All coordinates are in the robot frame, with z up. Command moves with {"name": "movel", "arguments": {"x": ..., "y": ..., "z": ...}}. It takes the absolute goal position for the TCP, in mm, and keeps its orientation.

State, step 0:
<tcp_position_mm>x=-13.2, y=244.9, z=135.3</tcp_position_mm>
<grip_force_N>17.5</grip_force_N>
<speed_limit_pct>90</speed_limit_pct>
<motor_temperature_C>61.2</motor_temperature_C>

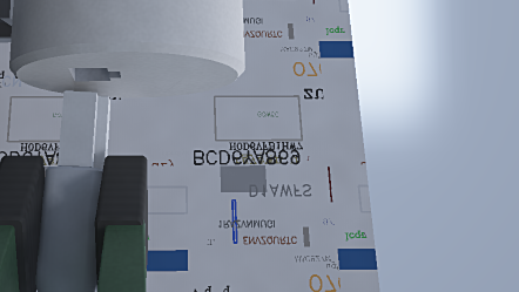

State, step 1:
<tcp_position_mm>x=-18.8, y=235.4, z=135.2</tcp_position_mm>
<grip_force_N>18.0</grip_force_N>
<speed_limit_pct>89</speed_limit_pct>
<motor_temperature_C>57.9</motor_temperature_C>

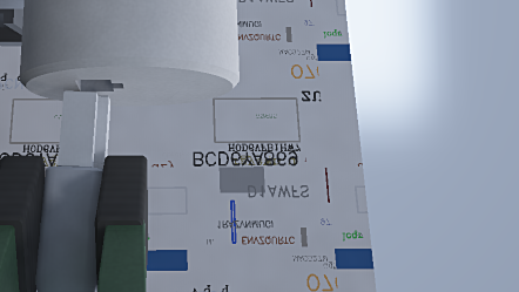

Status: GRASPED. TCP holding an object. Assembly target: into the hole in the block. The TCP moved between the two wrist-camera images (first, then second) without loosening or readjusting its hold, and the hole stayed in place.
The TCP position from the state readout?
x=-18.8, y=235.4, z=135.2

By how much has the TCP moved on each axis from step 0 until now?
x=-5.6, y=-9.5, z=-0.1
